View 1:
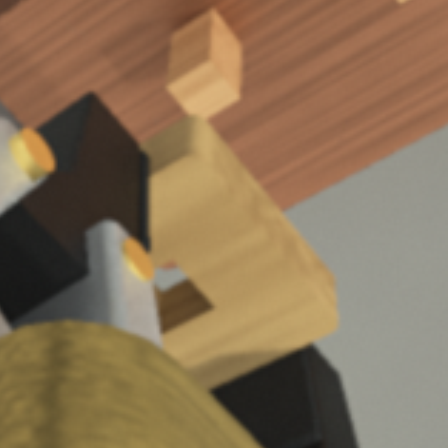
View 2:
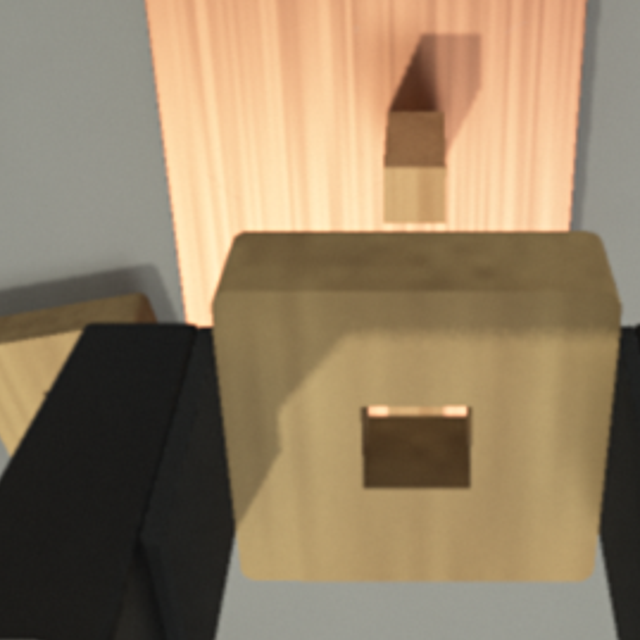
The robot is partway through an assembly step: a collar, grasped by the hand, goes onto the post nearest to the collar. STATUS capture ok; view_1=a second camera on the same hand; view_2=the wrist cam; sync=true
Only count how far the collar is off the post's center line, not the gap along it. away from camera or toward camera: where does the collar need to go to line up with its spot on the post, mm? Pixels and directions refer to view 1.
toward camera, 1.6 mm

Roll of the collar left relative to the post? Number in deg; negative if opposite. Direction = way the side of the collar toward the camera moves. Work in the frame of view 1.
0
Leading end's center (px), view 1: (168, 254)
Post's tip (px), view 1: (203, 92)
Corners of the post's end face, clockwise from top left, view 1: (166, 87), (209, 60), (240, 98), (196, 124)
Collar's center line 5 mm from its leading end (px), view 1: (166, 278)
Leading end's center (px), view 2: (417, 376)
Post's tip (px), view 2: (414, 196)
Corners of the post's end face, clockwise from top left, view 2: (382, 168), (446, 168), (446, 223), (383, 223)
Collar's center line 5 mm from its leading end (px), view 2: (417, 413)
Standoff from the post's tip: 39.8 mm
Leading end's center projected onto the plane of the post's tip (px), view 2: (419, 174)
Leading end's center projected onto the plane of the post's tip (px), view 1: (183, 99)
